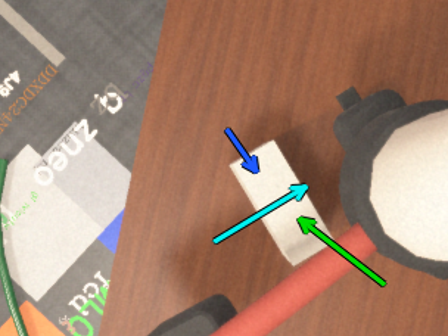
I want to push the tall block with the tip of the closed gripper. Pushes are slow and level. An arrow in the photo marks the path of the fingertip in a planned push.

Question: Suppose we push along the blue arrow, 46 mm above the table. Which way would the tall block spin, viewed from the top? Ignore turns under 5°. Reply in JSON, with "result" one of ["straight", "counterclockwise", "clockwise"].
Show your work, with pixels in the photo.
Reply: The push goes from (227, 130) to (255, 170).
In the photo, it goes mostly down.
The center of mass is at (278, 200).
The push's line passes through the center of mass.
Pushing down, through the center of mass, slides it with almost no turn.
Answer: {"result": "straight"}
